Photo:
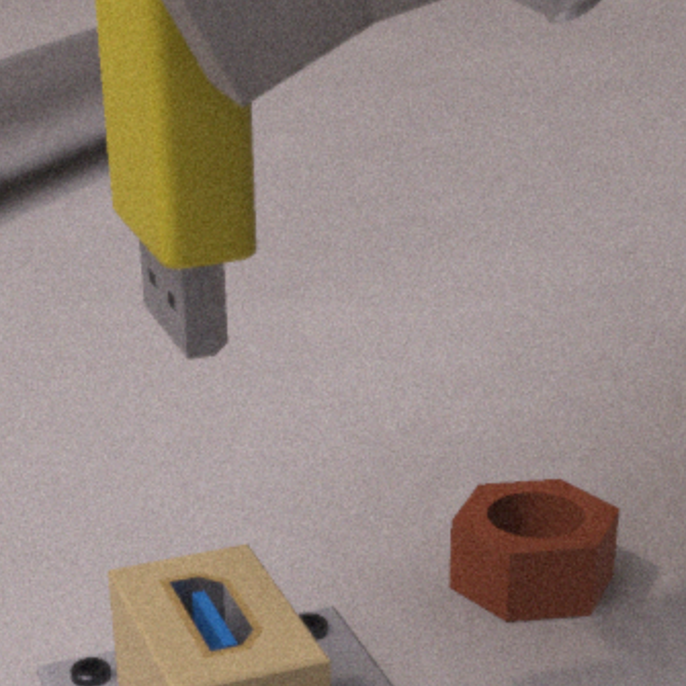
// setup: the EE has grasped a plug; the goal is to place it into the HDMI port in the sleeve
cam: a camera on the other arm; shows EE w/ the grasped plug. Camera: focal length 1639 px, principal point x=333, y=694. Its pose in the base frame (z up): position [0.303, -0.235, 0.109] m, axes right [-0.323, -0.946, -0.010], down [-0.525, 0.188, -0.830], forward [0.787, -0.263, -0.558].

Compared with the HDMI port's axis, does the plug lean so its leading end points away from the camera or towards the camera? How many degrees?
0.0°
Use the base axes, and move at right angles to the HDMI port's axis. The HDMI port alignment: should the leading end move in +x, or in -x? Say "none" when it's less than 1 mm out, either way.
none
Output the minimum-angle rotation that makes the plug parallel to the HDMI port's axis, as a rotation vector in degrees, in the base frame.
[0, 0, 0]
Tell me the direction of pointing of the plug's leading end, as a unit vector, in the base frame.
[0.00, 0.00, -1.00]
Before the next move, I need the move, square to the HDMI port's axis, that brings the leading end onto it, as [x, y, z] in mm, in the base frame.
[-0.7, -0.6, 0.0]
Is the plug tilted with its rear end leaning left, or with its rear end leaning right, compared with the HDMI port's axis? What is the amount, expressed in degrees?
0.0°
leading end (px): x=188, y=330
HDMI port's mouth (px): x=213, y=611
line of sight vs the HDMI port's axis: 59.1°
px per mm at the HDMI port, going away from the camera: 5.0
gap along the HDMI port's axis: 3.0 cm
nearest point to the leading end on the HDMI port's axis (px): x=197, y=332
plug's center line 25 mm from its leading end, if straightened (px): x=170, y=46
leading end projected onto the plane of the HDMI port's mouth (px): x=205, y=608
